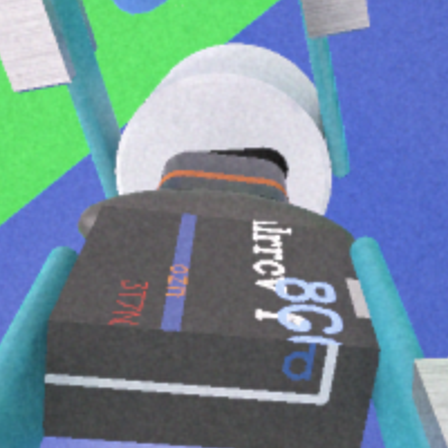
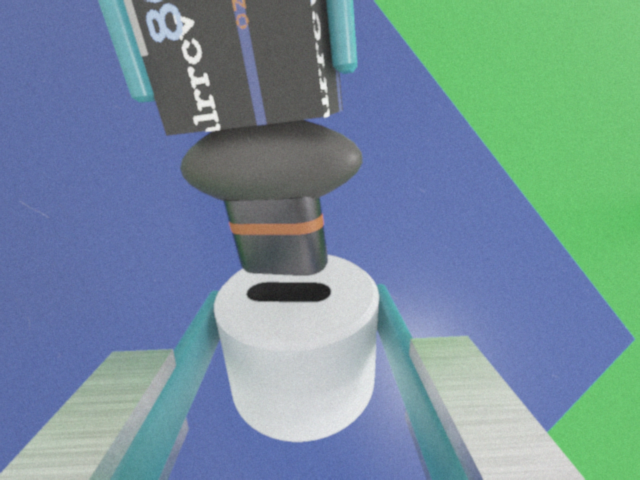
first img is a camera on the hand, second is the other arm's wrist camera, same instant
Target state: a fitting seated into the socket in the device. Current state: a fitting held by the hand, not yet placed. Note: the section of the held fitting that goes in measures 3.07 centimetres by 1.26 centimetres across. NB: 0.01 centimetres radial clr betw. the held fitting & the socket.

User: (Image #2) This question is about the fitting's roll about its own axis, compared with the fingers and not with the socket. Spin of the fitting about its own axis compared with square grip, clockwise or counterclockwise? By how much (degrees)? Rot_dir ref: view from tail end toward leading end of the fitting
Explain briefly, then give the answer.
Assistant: Across its leading end, its midline runs from [246, 264] to [325, 267]
Square in the fingers, that would run from [243, 267] to [326, 263]
So it's rolled about 8° clockwise
=> Clockwise, 8 degrees
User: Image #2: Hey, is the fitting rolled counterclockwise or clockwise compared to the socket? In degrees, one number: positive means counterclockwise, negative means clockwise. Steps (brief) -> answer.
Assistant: Across its leading end, its midline runs from [246, 264] to [325, 267]
Matched to the socket, that would run from [242, 268] to [326, 262]
So it's rolled about 13° clockwise
=> -13
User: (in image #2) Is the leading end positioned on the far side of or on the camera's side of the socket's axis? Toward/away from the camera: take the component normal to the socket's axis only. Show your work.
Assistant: Image #2: leading end at [284, 265], socket at [288, 291]
Image #1: leading end at [224, 177], socket at [231, 171]
Let g be the gap along the axis, d the offset away from image #2's camera, and s the offset to the right in image #2
s ≈ -0.7 mm
In image #2 it looks 8.7 mm out along the axis: 0.83 g + 0.56 d = 8.7
In image #1 it looks -1.2 mm across the axis (right is positive): 0.55 d - 0.83 s = -1.2
Solving: g = 12.7 mm, d = -3.2 mm
=> Camera's side
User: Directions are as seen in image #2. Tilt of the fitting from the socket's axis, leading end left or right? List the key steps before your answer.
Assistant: Leading end at [284, 265]
50 mm back along its center line: [251, 103]
If it were straight, that would be at [268, 102]
The difference has a component of 17.4 px left
At about 3.78 px/mm, that's 17.4 / 3.78 = 4.6 mm
Its tail end leans asin(4.6 / 50) = 5° that way, so its leading end points right
=> Right
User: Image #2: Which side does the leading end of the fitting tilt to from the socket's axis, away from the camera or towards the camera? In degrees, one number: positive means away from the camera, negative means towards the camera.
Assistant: -1
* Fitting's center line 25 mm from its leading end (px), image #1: [222, 218]
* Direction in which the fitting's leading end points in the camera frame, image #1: [-0.07, -0.30, 0.95]
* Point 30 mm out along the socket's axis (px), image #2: [281, 213]
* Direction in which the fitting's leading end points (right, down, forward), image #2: [0.13, 0.90, 0.41]
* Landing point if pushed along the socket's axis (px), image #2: [287, 297]
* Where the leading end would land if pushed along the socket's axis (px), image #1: [230, 160]
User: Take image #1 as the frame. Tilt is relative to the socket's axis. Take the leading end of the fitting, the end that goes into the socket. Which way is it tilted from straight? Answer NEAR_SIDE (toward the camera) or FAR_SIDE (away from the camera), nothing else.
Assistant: FAR_SIDE
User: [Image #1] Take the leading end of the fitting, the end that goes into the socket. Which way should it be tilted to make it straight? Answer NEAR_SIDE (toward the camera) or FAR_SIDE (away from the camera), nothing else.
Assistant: NEAR_SIDE
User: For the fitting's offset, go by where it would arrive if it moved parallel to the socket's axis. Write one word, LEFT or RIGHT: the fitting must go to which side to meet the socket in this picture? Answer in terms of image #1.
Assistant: RIGHT
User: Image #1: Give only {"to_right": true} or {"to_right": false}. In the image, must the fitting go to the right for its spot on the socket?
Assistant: {"to_right": true}
